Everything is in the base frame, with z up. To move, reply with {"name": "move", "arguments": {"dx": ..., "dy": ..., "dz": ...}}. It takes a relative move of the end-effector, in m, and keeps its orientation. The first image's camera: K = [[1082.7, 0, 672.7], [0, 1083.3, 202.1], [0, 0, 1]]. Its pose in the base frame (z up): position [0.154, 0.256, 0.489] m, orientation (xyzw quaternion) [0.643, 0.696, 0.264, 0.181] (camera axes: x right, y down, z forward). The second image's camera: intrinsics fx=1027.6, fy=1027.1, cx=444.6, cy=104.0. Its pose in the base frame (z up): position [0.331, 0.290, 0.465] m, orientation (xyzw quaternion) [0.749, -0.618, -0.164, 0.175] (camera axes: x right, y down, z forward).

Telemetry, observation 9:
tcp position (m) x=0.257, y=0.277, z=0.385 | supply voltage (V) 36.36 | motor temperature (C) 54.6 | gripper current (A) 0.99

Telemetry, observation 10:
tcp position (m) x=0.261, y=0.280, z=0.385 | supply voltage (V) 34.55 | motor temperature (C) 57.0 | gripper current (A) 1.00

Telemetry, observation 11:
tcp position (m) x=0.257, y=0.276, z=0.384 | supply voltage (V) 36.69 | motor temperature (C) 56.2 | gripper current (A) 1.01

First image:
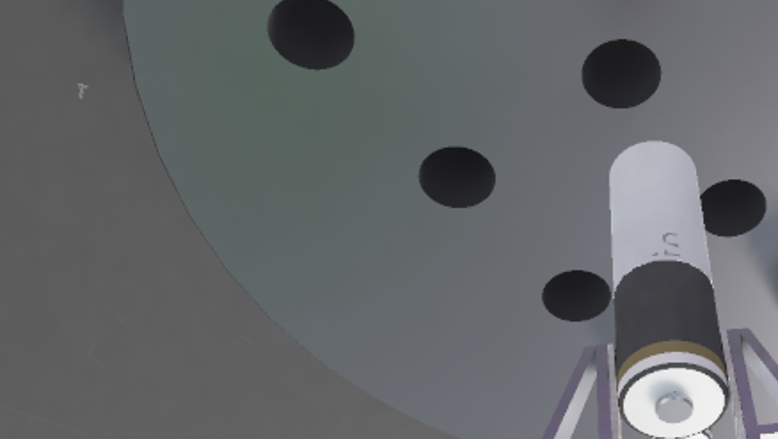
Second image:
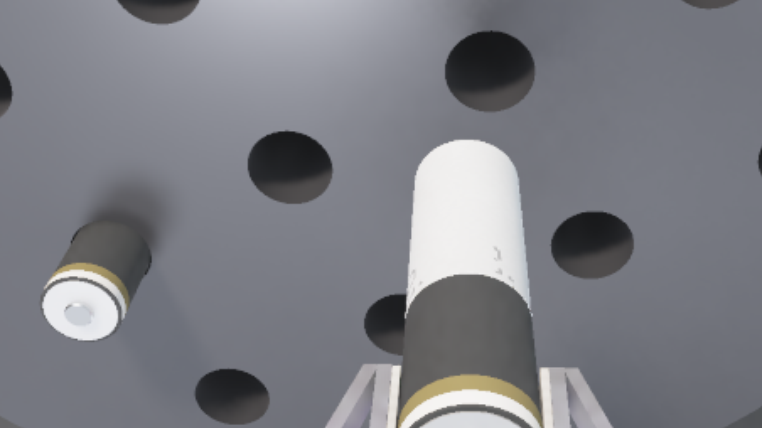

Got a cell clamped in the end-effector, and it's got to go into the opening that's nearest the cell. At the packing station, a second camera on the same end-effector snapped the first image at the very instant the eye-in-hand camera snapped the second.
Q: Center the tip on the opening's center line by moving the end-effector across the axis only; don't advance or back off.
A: {"name": "move", "arguments": {"dx": 0.001, "dy": -0.003, "dz": 0.000}}

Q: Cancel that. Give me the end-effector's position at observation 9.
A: x=0.257, y=0.277, z=0.385
